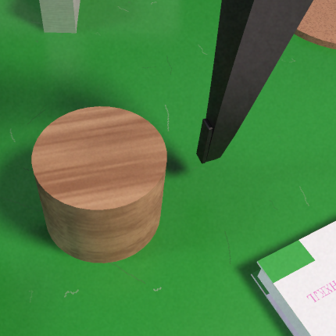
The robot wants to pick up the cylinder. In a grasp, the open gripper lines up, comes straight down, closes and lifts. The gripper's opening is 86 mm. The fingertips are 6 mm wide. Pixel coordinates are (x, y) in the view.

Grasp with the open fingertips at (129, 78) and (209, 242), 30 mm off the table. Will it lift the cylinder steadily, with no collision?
No
